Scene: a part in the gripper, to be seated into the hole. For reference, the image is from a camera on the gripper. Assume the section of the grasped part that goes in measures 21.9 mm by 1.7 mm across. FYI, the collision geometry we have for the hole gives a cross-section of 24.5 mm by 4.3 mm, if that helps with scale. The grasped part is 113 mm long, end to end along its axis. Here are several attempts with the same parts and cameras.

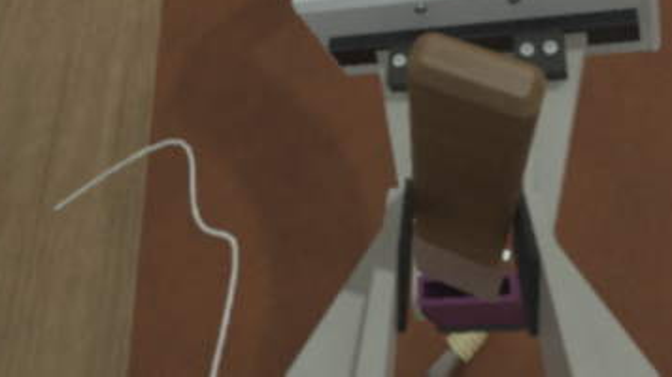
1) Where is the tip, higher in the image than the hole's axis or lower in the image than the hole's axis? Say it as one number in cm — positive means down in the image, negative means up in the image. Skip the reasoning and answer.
+0.2
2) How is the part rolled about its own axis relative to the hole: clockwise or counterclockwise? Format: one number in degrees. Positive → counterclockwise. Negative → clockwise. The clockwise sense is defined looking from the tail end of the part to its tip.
-20

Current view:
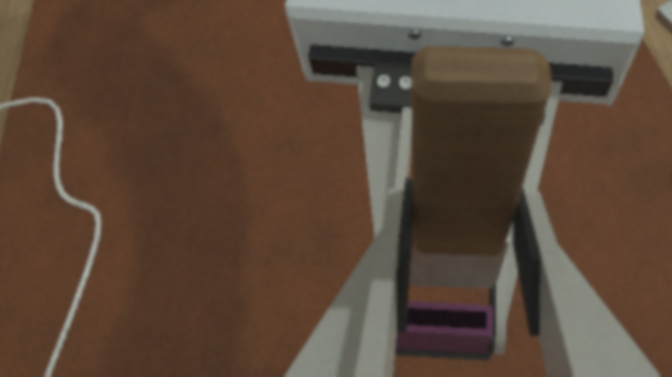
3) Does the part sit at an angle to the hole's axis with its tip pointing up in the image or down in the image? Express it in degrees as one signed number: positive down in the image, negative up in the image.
0
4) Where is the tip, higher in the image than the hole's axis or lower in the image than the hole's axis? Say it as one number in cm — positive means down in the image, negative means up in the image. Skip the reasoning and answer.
-0.1
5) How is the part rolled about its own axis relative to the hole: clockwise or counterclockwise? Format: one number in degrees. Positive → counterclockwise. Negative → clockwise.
+2

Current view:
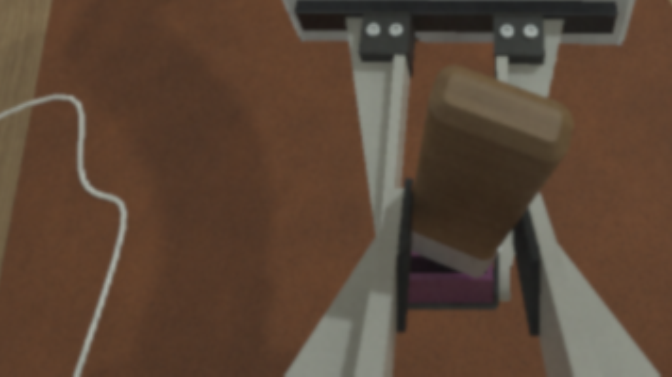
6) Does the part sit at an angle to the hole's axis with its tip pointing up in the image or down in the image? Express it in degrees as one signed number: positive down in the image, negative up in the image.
-5
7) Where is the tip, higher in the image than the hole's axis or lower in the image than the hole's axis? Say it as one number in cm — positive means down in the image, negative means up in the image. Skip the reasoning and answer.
0.0
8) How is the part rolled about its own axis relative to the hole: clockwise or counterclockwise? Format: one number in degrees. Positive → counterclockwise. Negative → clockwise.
-19

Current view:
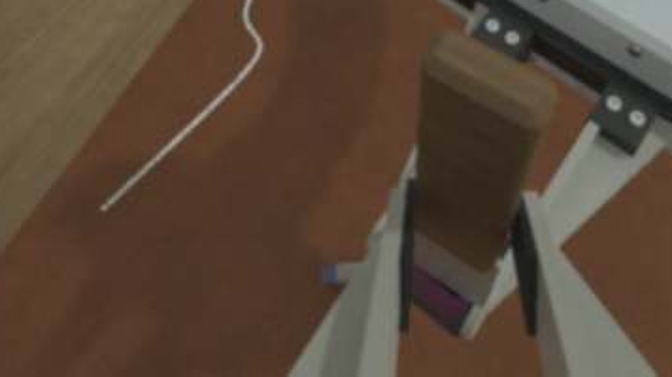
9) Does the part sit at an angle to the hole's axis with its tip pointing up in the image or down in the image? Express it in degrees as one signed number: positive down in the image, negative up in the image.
0
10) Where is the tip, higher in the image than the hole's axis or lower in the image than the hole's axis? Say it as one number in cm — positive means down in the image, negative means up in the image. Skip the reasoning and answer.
+0.6
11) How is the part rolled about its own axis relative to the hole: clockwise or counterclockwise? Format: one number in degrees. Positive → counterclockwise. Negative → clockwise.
+5

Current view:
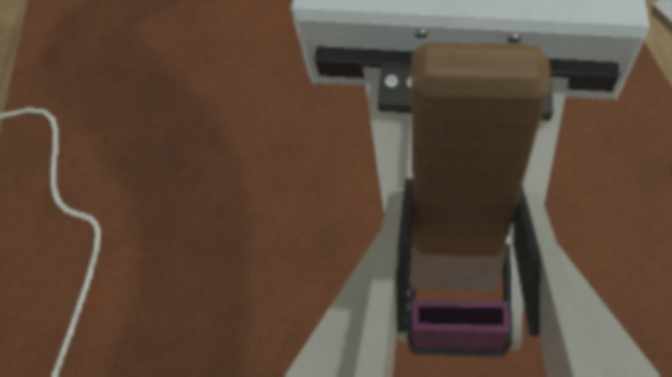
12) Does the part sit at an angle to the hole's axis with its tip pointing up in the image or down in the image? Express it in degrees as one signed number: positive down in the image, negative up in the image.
0
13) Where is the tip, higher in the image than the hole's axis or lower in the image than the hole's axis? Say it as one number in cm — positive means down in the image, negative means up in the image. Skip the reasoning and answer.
0.0
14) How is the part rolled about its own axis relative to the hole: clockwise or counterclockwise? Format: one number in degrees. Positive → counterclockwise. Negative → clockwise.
0

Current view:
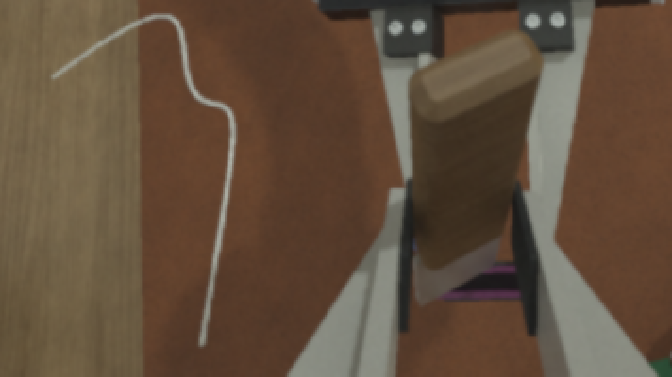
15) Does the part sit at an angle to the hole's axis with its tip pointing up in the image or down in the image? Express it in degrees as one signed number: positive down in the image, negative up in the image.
+15
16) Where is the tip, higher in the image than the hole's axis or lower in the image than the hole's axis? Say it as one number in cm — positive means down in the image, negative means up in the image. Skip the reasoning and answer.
0.0
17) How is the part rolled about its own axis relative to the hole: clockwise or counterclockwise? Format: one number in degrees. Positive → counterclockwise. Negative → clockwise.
+27

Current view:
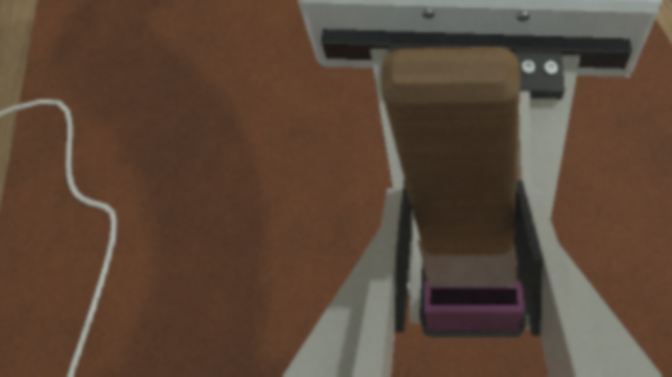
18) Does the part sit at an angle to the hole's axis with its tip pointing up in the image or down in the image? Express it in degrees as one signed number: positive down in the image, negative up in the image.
+1
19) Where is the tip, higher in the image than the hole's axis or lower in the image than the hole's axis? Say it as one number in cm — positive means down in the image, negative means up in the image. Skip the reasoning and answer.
+0.2
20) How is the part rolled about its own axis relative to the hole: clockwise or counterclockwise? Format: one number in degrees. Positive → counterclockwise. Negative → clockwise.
0

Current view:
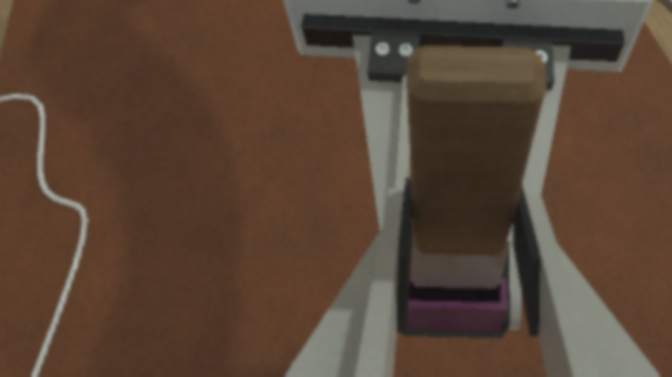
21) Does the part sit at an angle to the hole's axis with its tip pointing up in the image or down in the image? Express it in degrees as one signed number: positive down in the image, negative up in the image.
0
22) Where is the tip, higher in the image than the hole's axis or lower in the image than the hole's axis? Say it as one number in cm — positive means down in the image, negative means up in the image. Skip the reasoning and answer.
0.0
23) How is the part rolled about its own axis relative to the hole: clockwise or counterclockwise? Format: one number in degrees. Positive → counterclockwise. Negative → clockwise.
0
